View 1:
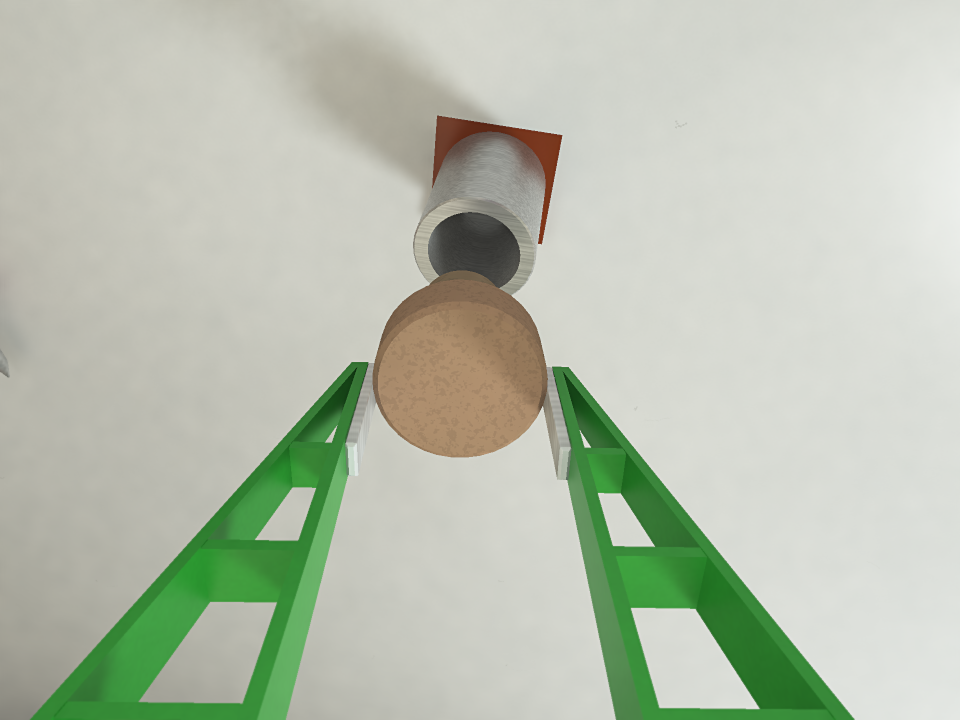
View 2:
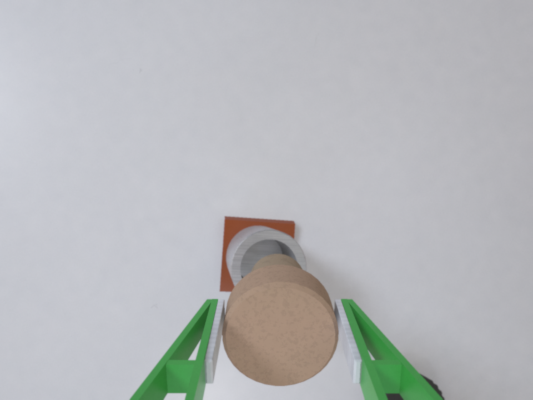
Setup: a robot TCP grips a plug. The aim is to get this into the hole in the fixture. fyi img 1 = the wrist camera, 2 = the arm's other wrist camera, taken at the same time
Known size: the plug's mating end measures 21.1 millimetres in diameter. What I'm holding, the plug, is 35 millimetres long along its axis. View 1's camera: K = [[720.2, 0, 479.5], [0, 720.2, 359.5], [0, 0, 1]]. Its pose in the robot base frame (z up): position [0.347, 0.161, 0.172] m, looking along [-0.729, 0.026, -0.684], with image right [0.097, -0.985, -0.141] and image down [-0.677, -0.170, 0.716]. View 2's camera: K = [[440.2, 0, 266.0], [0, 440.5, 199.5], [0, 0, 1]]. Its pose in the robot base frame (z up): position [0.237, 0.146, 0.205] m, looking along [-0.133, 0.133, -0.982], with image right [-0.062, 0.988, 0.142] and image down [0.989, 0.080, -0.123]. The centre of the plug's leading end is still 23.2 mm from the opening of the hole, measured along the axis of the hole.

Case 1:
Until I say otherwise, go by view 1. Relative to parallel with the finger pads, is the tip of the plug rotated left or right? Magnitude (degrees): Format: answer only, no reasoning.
0°

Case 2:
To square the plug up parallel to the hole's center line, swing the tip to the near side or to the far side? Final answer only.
near side

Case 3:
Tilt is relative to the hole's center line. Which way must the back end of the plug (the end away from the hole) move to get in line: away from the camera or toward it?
Away from the camera
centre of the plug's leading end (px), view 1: x=461, y=310
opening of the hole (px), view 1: x=473, y=254
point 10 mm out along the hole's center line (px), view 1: x=467, y=277
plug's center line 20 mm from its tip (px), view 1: x=461, y=350
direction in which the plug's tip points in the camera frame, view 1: [-0.01, -0.43, 0.91]
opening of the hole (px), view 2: x=269, y=268
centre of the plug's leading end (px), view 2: x=277, y=279
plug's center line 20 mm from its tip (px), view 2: x=278, y=309
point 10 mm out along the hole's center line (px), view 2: x=273, y=272
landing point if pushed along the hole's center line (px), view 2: x=267, y=269
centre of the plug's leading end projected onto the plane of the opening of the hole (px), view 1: x=476, y=252
